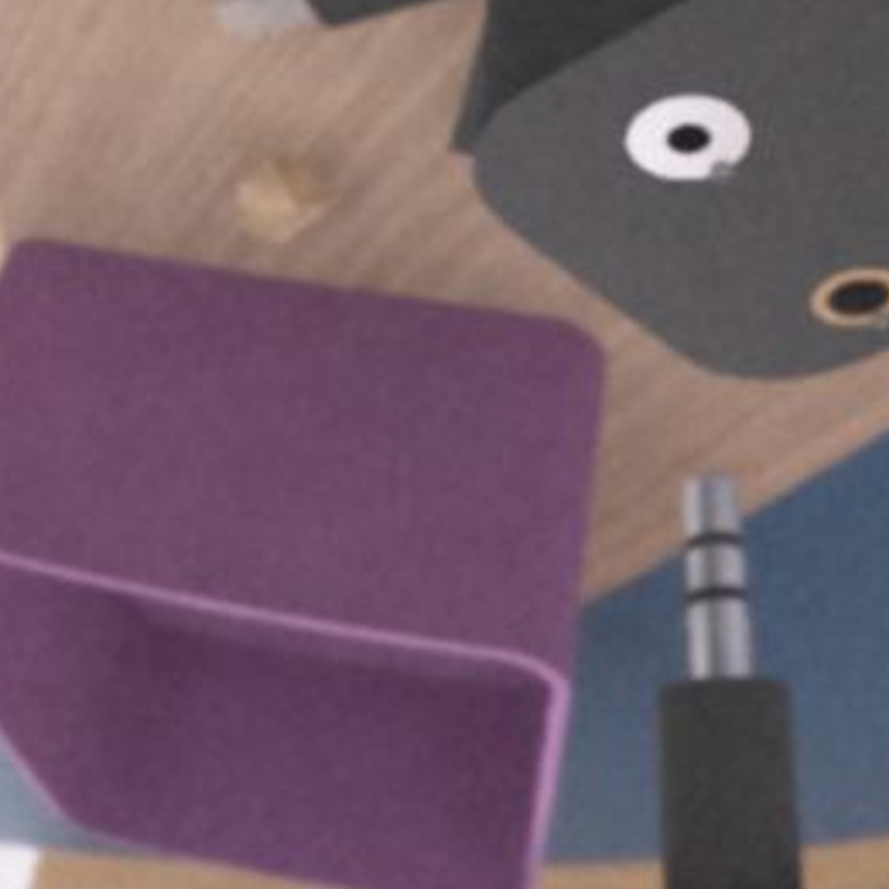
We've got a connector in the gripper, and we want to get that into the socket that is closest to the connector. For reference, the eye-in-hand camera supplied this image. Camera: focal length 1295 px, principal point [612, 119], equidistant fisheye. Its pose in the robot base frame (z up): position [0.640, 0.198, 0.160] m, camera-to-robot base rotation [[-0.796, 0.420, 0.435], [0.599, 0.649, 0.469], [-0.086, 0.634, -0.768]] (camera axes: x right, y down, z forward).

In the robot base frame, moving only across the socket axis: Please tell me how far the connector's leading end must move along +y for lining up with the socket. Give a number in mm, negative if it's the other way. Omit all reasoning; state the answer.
3.5
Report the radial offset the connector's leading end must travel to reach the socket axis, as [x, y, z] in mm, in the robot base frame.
[2.1, 3.5, -0.6]
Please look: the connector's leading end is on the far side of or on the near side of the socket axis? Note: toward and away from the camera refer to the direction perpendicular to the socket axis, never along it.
Near side
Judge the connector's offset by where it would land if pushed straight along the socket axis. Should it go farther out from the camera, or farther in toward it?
Farther out from the camera, 4.1 mm.
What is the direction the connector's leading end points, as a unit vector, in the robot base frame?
[-0.03, -0.21, -0.98]
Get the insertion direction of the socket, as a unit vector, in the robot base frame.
[0.00, -0.17, -0.99]
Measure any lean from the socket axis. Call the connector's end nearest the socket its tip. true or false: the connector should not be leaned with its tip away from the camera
false
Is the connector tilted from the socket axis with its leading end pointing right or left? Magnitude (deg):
0°
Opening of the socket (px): [688, 138]
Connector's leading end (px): [710, 479]
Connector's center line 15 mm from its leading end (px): [723, 708]
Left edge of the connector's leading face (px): [691, 480]
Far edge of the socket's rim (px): [689, 154]
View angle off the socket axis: 48°
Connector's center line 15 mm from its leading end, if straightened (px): [723, 704]
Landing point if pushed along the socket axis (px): [684, 103]
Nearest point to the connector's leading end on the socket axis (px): [713, 507]
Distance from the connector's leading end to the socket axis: 4.1 mm
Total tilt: 3°
